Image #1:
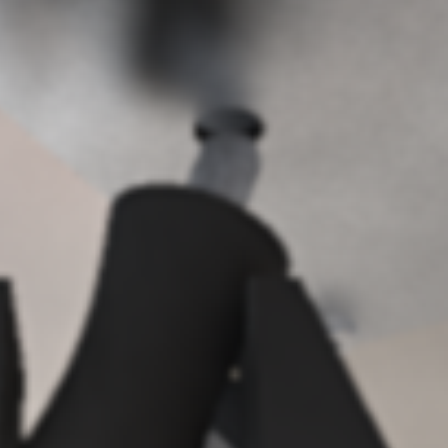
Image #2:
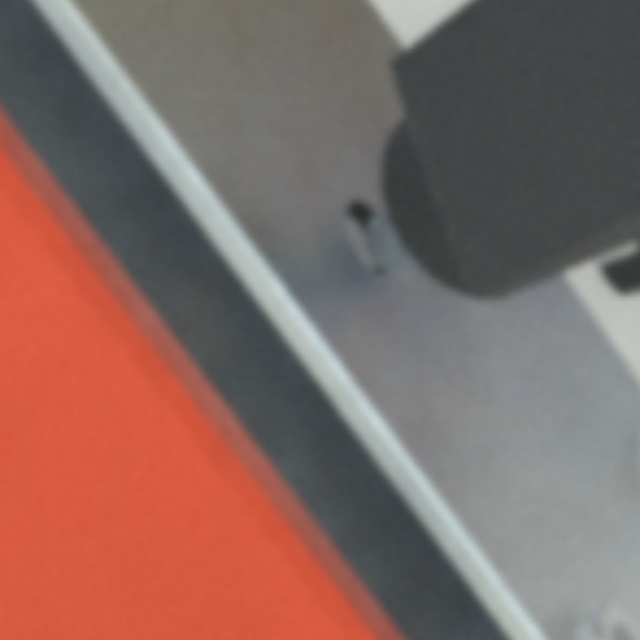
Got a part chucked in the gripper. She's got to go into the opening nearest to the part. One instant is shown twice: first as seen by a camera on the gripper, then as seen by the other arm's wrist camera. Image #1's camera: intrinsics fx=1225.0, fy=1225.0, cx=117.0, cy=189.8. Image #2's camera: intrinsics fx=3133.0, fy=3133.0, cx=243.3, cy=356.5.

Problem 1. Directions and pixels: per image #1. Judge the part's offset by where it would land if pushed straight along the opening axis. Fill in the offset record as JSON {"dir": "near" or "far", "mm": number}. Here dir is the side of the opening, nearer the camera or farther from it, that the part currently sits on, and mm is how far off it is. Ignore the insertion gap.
{"dir": "far", "mm": 1}
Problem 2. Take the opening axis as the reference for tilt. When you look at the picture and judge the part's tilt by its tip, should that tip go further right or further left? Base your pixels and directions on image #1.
The tip should go further left.
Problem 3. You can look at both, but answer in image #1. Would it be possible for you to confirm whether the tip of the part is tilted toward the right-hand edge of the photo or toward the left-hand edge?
It is tilted toward the right-hand edge.
